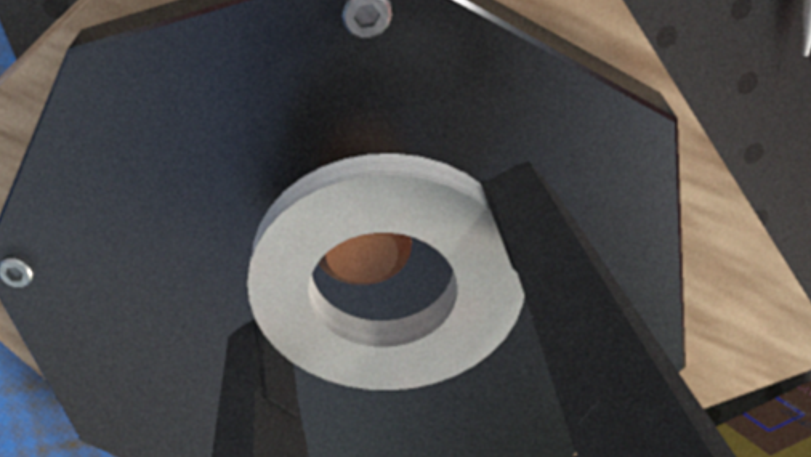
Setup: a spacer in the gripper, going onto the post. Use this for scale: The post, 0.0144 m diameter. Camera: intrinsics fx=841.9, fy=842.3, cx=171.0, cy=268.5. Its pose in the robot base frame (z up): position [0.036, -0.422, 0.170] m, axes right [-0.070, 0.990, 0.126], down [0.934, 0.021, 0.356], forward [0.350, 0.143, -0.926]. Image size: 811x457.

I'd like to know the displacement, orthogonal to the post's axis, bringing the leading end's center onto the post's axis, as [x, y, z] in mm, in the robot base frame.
[-0.2, -2.7, -0.7]

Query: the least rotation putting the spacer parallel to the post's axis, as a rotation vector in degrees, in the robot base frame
[0, 0, 0]

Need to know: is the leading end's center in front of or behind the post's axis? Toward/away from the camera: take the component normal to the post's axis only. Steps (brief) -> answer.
Leading end at [380, 267], post at [361, 254]
Gap along the axis ≈ 2.4 mm
Pushed straight on, it lands at [380, 257]
Its miss has a component of 3.8 px away from the viewer
Scale that way ≈ 5.56 px/mm
Offset = 3.8 / 5.56 = 0.7 mm
Answer: behind

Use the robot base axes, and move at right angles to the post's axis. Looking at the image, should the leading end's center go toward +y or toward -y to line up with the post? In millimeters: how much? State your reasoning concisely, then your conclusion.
Move to the right ≈ -2.7 mm, along [-0.17, 0.93, 0.33]
Move away from the viewer ≈ -0.7 mm, along [0.94, 0.25, -0.22]
y: -2.7 × 0.93 + -0.7 × 0.25 = -2.7 mm
Answer: -y, 2.7 mm

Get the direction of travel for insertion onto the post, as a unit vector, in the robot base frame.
[-0.29, 0.27, -0.92]

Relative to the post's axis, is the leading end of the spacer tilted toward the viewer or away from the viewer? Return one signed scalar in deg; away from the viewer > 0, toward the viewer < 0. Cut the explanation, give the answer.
0

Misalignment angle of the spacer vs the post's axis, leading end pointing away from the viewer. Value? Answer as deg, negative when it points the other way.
0
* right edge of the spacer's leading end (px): [518, 264]
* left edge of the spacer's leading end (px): [252, 269]
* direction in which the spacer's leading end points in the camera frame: [0.18, -0.59, 0.79]
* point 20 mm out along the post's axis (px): [361, 343]
